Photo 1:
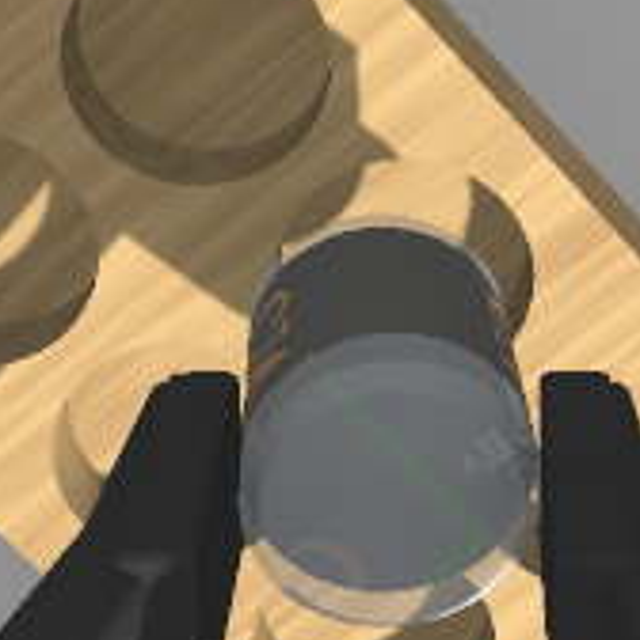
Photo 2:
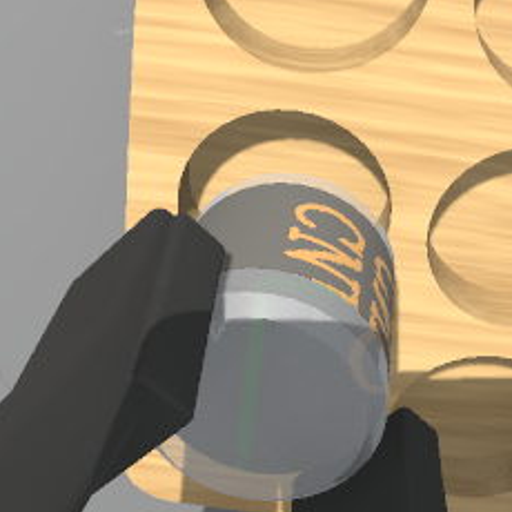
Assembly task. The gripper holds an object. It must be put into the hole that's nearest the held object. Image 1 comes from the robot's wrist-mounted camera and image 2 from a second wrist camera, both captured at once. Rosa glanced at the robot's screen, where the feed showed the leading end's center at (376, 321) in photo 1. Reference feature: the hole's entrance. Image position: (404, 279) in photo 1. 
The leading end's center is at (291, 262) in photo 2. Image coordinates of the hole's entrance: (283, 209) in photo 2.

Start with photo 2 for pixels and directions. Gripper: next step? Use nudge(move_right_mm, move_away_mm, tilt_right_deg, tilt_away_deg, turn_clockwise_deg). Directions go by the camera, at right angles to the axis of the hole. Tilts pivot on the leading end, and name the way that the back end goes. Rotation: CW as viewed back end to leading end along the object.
nudge(-2.2, -2.4, 3, 2, 0)
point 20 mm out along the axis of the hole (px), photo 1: (403, 363)
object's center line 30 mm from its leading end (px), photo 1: (390, 470)
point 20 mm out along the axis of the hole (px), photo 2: (272, 278)
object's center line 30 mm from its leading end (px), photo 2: (262, 382)
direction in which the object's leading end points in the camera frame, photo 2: [0.09, -0.49, 0.87]
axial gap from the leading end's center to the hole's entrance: 11.3 mm
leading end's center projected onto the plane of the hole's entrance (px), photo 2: (296, 224)
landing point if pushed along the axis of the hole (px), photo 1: (378, 276)
